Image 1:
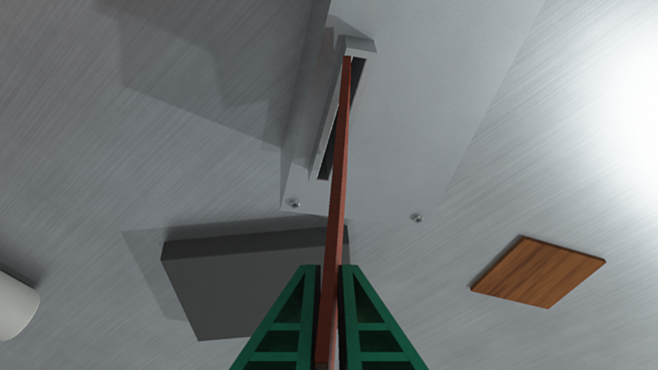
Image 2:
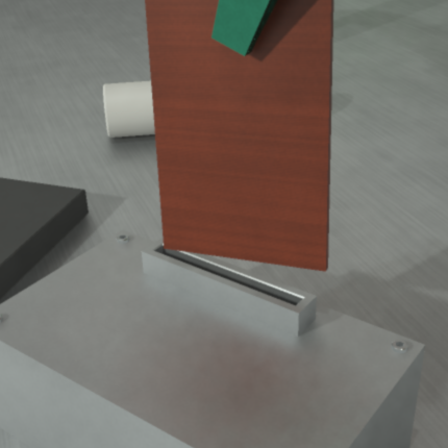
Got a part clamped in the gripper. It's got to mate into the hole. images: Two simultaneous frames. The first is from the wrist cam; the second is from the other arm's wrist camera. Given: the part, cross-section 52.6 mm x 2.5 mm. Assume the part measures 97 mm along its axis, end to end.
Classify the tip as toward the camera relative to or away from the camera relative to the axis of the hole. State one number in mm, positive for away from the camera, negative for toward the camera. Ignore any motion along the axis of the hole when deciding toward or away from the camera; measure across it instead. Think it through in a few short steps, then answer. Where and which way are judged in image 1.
Image 1: tip at [345, 121], hole at [339, 124]
Image 2: tip at [242, 258], hole at [224, 272]
Let g be the gap along the axis, d the offset away from image 1's camera, and s the offset to the right in image 1
s ≈ 2.2 mm
In image 1 it looks -0.7 mm out along the axis: 0.6 g + 0.8 d - 0.01 s = -0.7
In image 2 it looks 5.7 mm across the axis (right is positive): -0.96 d - 0.29 s = 5.7
Solving: g = 7.7 mm, d = -6.6 mm
Final answer: -6.6
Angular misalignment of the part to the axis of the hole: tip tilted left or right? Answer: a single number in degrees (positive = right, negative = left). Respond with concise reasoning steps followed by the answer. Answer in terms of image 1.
Tip at [345, 121]
50 mm back along its center line: [336, 239]
If it were straight, that would be at [360, 232]
The difference has a component of 25.3 px left
At about 3.67 px/mm, that's 25.3 / 3.67 = 6.9 mm
Its rear end leans asin(6.9 / 50) = 8° that way, so its tip points right
Final answer: +8
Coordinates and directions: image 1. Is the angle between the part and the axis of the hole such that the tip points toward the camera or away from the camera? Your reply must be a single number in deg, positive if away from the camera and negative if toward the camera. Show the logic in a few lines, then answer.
Tip at [345, 121]
50 mm back along its center line: [336, 239]
If it were straight, that would be at [360, 232]
The difference has a component of 5.9 px away from the camera
At about 2.4 px/mm, that's 5.9 / 2.4 = 2.5 mm
Its rear end leans asin(2.5 / 50) = 3° that way, so its tip points toward the camera
Final answer: -3
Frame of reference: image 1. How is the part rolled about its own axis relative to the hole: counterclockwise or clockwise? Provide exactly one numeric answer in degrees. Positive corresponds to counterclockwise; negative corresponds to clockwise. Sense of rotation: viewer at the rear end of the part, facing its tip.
+13
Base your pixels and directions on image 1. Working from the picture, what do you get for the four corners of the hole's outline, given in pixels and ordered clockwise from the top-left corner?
[353, 57], [366, 59], [327, 180], [317, 178]
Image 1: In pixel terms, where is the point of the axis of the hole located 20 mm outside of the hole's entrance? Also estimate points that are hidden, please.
[343, 161]
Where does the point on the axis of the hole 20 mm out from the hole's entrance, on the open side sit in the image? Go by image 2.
[222, 216]
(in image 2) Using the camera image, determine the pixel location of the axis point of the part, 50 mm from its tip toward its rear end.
[237, 93]
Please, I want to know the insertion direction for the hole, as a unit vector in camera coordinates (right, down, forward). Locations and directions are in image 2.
[0.02, 0.86, 0.52]
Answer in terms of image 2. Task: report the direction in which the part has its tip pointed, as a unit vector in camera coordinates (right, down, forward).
[0.03, 0.92, 0.38]
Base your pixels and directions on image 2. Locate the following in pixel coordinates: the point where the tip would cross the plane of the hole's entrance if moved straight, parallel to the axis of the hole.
[243, 279]
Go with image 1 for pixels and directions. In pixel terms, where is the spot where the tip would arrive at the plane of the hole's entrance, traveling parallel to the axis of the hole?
[343, 108]
